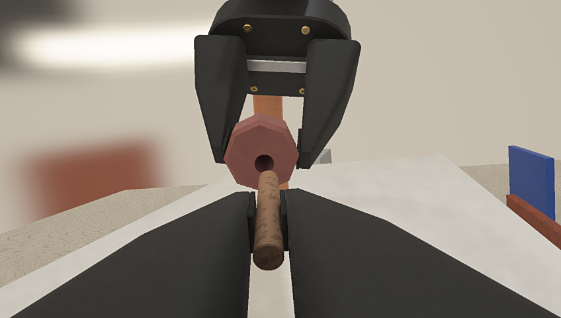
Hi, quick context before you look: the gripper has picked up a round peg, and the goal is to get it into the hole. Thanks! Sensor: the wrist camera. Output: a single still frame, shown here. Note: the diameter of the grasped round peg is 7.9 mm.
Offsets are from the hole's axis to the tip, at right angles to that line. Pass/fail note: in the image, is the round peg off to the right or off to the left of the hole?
Off to the right

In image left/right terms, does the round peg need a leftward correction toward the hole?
Yes

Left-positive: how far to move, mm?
1.9 mm

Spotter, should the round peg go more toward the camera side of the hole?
Yes

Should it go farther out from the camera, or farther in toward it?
Farther in toward the camera, 1.7 mm.
